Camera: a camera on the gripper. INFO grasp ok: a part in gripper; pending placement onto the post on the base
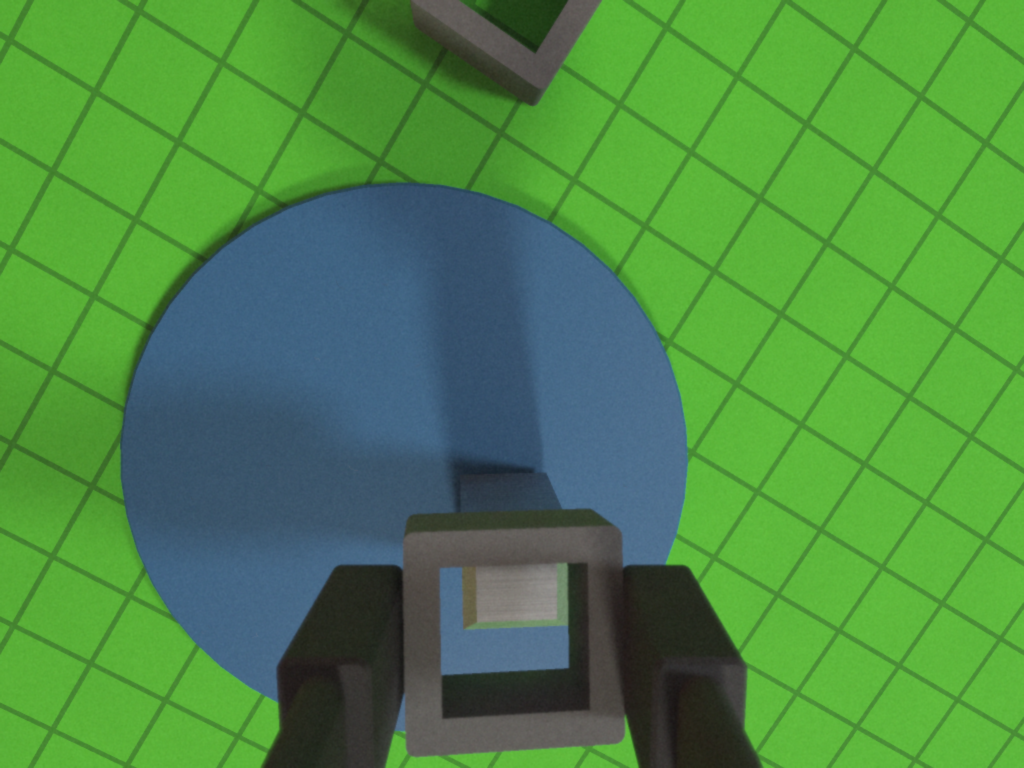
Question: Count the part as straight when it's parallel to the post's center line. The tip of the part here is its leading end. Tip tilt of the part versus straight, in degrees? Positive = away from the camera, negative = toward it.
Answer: +8°

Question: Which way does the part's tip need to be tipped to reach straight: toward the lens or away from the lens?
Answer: Toward the lens, by 8°.

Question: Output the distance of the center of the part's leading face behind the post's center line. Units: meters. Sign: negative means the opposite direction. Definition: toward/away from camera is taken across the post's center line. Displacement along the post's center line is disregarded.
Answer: -0.0008

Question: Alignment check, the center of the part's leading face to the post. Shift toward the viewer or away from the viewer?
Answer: away

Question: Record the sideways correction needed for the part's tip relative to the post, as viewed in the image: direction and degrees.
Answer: Right, 4°

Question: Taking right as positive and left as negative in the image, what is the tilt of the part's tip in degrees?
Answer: -4°

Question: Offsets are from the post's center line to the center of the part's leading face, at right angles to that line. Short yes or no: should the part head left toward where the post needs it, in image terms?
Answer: No

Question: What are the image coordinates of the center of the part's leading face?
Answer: (504, 606)

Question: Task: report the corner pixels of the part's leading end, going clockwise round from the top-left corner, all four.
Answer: (406, 513), (596, 507), (599, 697), (408, 708)

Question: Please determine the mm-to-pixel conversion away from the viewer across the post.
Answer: 6.7

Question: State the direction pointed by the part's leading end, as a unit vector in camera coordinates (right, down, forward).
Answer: [-0.11, 0.01, 0.99]

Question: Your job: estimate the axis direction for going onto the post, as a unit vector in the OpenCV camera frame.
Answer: [-0.07, -0.15, 0.99]

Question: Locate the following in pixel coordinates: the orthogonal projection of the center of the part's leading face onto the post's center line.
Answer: (521, 609)

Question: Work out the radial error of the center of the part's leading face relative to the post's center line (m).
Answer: 0.0024 m
